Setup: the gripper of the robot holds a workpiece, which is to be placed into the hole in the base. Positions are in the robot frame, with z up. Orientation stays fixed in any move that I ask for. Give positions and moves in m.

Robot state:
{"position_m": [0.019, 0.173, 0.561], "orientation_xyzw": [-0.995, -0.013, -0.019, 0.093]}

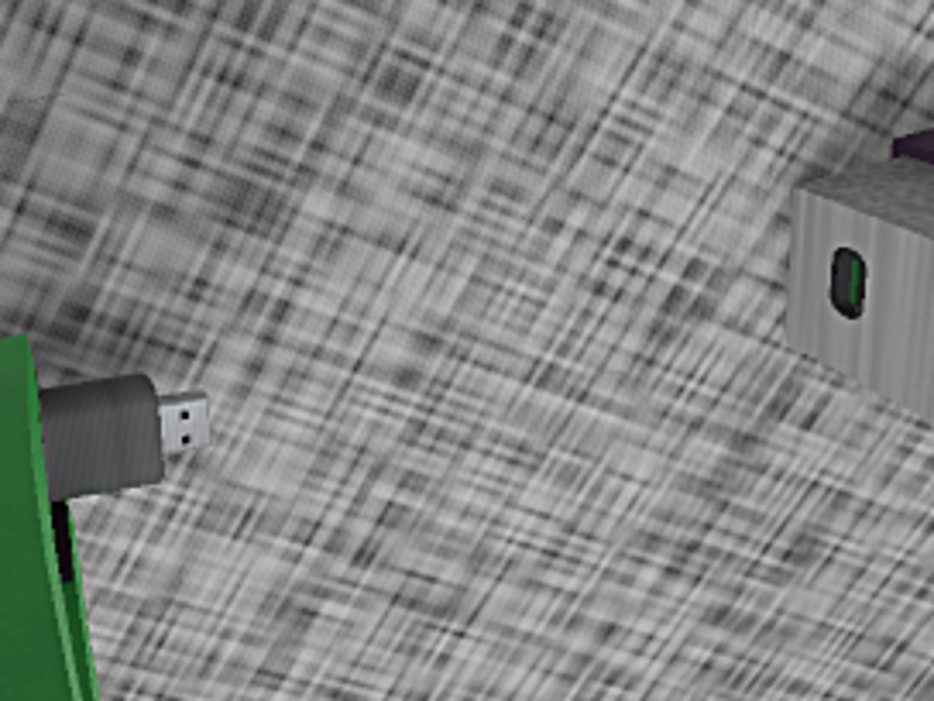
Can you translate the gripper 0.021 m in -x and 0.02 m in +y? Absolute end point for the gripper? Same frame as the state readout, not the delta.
[-0.002, 0.193, 0.561]
